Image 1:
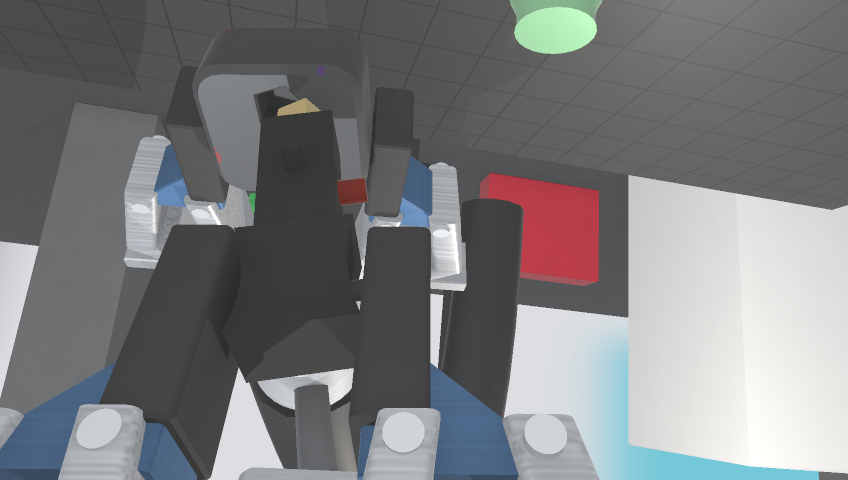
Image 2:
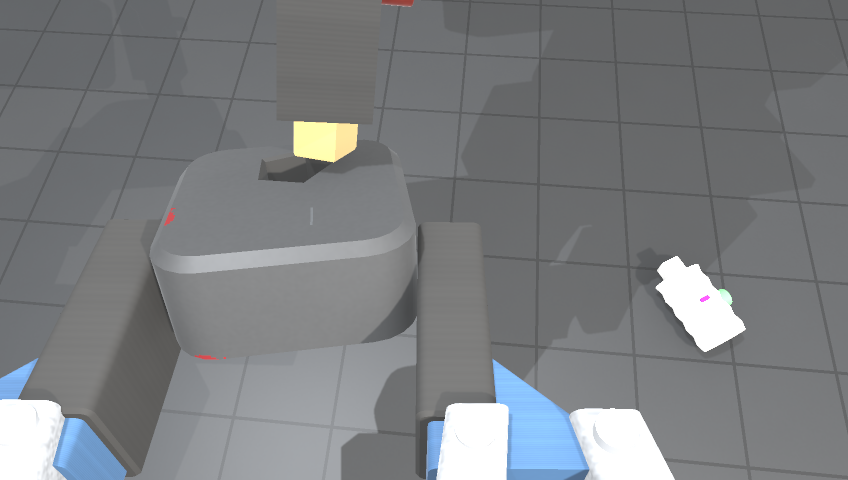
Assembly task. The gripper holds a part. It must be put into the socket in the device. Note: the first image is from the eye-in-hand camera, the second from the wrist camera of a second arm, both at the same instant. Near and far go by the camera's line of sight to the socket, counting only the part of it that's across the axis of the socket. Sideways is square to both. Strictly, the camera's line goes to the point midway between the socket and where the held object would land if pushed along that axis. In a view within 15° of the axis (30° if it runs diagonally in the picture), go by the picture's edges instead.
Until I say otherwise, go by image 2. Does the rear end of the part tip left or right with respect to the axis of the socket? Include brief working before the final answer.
Tip at (321, 148)
20 mm back along its center line: (326, 14)
If it were straight, that would be at (305, 14)
The difference has a component of 21.4 px right
At about 7.4 px/mm, that's 21.4 / 7.4 = 2.9 mm
Its rear end leans asin(2.9 / 20) = 8° that way, so its tip points left
So: Right
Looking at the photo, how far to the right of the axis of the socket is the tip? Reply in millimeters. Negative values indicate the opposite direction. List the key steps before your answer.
Tip at (321, 148), socket at (292, 166)
Gap along the axis ≈ 2.7 mm
Pushed straight in, it lands at (323, 164)
Its miss has a component of 31.4 px right
Scale that way ≈ 6.52 px/mm
Offset = 31.4 / 6.52 = 4.8 mm
So: 4.8
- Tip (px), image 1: (302, 118)
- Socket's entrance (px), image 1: (280, 109)
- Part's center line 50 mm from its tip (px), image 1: (301, 314)
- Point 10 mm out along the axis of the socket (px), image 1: (271, 139)
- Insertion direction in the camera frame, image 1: [0.01, -0.72, 0.70]
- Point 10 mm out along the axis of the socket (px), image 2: (282, 105)
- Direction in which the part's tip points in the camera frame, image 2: [-0.12, 0.85, 0.52]
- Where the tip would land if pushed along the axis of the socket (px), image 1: (304, 110)
